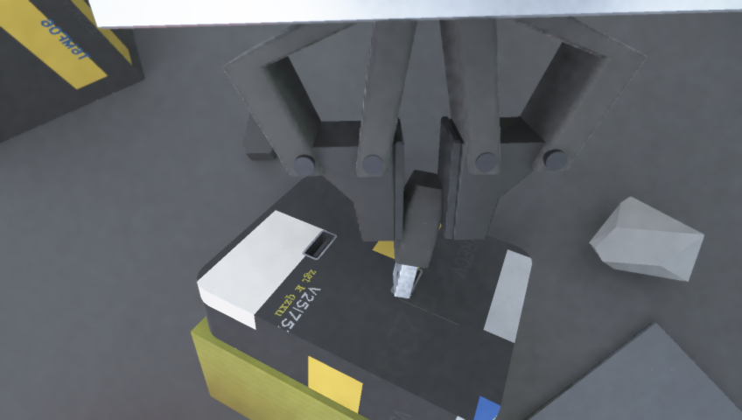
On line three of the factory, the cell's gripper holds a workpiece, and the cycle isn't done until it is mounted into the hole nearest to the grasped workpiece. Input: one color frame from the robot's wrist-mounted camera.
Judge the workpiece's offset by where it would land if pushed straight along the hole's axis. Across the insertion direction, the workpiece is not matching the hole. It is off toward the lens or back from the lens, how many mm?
Toward the lens, 5.1 mm.
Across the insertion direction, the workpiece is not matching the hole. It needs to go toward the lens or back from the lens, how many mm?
Back from the lens, 5.1 mm.
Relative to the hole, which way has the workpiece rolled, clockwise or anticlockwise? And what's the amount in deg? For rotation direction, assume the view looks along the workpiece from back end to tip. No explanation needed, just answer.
22.2° anticlockwise
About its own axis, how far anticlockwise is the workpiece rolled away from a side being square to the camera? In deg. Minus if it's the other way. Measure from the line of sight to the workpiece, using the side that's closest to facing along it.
10.8
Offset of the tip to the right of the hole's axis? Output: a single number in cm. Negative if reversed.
-0.15
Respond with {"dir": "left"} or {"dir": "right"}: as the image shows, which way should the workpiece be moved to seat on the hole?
{"dir": "right"}
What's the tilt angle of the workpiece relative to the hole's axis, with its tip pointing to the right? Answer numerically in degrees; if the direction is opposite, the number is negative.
-1.5
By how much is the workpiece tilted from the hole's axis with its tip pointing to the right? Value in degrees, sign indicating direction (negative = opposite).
-1.5
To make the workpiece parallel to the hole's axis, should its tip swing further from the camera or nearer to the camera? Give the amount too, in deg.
15.0° further
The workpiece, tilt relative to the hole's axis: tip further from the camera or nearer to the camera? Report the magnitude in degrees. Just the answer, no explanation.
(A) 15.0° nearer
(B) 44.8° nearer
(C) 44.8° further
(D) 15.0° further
A
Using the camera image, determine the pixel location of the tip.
(400, 285)
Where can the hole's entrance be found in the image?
(407, 280)
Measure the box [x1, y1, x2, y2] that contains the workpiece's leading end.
[392, 273, 409, 299]
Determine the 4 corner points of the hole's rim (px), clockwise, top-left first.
(407, 265), (421, 270), (407, 297), (392, 291)
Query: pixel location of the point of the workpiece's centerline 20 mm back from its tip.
(415, 226)
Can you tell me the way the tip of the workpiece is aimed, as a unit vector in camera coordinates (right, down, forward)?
[-0.18, 0.89, 0.41]
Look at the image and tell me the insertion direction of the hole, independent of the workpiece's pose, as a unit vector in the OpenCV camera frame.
[-0.10, 0.77, 0.63]
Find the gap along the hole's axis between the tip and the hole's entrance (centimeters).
0.29
